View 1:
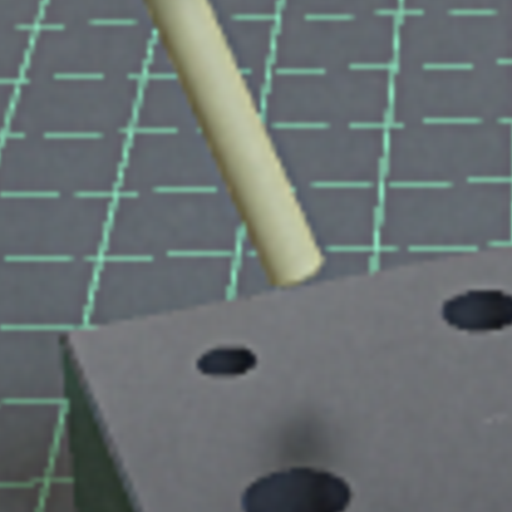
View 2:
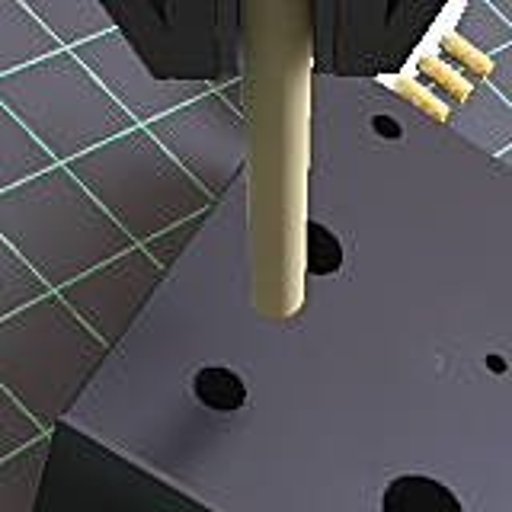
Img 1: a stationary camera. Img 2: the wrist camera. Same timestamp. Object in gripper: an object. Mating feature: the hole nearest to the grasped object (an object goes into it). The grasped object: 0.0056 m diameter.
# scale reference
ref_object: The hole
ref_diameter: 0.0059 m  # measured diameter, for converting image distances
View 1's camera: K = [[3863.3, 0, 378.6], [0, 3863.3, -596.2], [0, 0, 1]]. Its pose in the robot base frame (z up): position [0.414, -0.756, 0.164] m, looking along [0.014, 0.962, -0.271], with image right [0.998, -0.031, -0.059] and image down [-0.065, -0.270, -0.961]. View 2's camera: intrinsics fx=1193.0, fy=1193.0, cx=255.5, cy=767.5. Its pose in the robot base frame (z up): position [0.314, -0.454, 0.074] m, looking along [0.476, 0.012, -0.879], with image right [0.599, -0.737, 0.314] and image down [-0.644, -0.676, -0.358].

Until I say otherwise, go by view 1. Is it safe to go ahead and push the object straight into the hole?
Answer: Not yet. Tilt the object's rear end 19° to the right and 10° nearer to the camera, pivoting on its tip. Shift the object 7 mm to the left and 1 mm nearer to the camera. Then slide it straight in.
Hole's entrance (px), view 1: (226, 361)
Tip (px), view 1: (298, 276)
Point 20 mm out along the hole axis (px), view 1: (212, 173)
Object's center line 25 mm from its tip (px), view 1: (194, 43)
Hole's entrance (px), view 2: (219, 388)
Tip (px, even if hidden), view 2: (277, 298)
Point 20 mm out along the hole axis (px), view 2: (281, 250)
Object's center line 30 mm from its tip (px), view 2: (276, 70)
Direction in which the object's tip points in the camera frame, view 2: [0.02, 0.22, 0.97]
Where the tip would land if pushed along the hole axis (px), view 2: (253, 348)
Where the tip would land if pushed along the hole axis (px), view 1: (303, 350)
